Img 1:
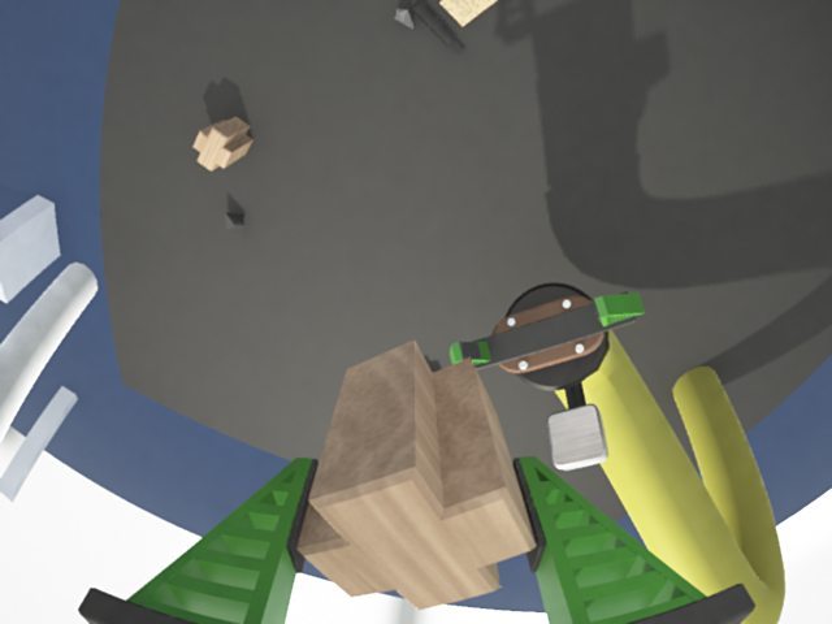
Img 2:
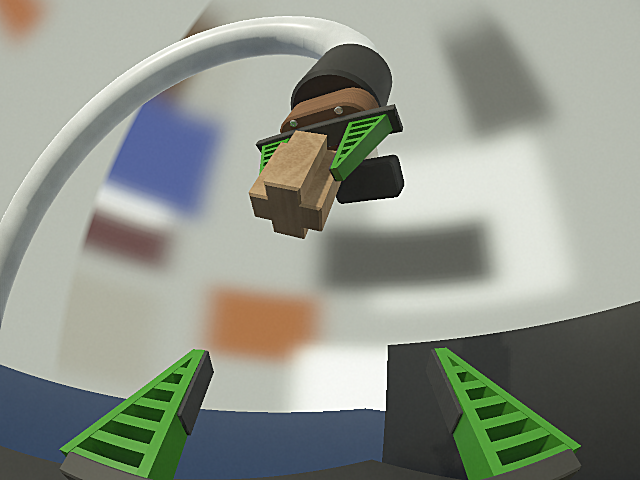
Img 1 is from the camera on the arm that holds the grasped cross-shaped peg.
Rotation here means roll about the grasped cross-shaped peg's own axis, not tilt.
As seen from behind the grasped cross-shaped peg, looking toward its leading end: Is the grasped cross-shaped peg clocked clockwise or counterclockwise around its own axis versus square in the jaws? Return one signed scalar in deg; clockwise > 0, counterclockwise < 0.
-26

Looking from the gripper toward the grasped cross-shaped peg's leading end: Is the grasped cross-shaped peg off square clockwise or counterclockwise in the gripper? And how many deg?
counterclockwise, 26 degrees

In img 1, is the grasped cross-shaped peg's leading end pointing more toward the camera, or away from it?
away
